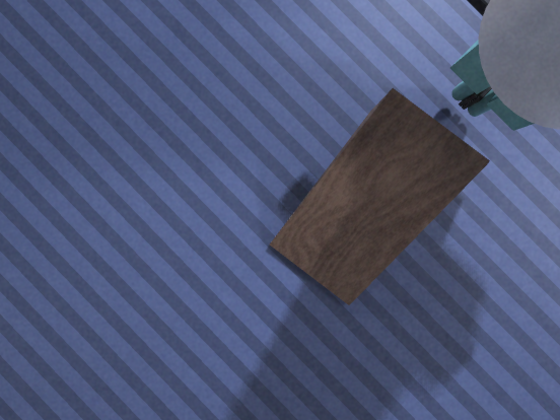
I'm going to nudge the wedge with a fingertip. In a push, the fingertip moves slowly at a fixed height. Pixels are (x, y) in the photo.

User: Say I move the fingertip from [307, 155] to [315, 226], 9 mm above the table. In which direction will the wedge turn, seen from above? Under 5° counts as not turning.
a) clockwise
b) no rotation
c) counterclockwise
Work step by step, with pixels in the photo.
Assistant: In the photo, it goes mostly down.
The center of mass is at [380, 186].
The push's line passes left of the center of mass.
Pushing down, left of the center of mass, turns it counterclockwise.
Answer: c
